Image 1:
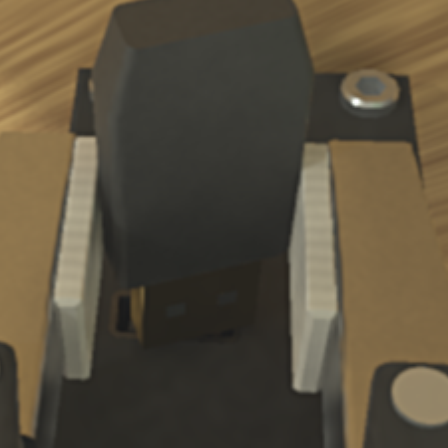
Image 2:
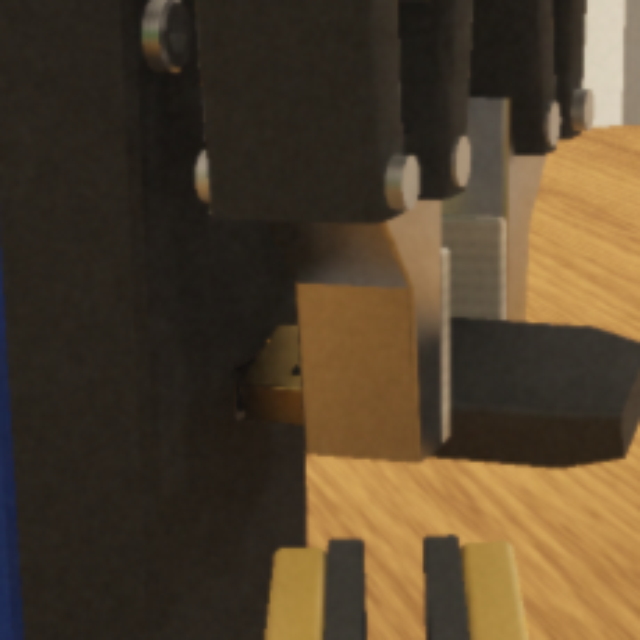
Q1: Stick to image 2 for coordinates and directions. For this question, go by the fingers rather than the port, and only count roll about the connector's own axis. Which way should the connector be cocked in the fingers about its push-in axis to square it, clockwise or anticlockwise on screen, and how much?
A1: clockwise, 20°
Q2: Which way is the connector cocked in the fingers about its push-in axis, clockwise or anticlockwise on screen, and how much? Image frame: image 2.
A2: anticlockwise, 20°
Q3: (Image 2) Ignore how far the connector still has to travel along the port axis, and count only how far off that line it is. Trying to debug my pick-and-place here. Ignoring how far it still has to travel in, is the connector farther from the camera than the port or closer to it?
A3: Closer
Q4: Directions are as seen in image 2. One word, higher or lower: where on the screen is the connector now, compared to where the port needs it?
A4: higher
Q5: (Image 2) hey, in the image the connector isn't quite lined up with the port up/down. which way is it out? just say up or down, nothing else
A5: up
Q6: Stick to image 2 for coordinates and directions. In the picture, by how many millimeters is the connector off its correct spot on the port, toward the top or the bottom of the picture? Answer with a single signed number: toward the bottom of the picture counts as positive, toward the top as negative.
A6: -0.7 mm
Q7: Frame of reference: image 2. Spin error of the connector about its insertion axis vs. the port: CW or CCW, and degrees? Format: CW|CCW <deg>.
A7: CCW 20
